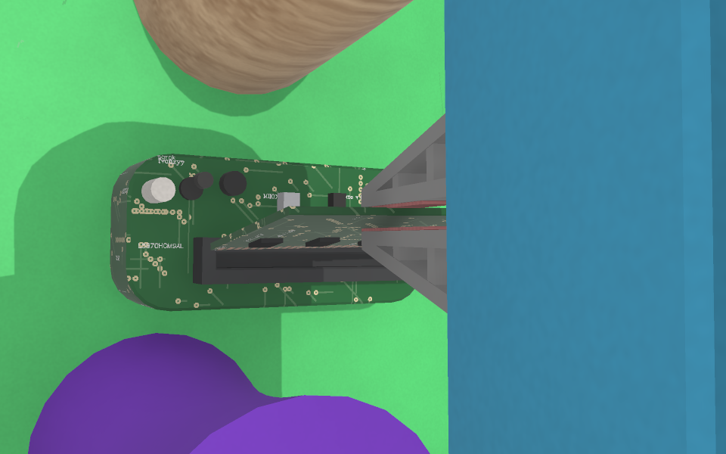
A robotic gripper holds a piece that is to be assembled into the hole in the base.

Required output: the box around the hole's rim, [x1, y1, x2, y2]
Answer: [217, 253, 412, 268]
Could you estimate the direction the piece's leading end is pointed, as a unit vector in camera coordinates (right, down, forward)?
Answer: [-0.49, 0.17, 0.85]
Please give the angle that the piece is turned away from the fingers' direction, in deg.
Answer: 15
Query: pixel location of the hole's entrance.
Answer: (322, 260)
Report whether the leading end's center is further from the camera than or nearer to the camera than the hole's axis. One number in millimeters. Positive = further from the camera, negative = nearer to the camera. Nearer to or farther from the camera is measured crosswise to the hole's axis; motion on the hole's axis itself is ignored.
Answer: -4.9
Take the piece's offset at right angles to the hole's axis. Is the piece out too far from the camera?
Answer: No
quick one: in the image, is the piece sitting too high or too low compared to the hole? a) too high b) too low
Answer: a
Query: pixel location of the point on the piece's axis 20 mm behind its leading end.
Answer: (355, 231)
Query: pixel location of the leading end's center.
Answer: (316, 244)
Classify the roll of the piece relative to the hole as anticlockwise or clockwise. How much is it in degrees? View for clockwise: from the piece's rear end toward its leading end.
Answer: 1 degree anticlockwise
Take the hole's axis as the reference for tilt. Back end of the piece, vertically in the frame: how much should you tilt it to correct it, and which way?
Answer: 9°, down
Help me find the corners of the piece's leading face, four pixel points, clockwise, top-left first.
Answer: (213, 243), (405, 240), (405, 246), (213, 250)
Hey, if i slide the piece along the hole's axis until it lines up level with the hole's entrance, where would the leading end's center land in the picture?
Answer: (306, 244)
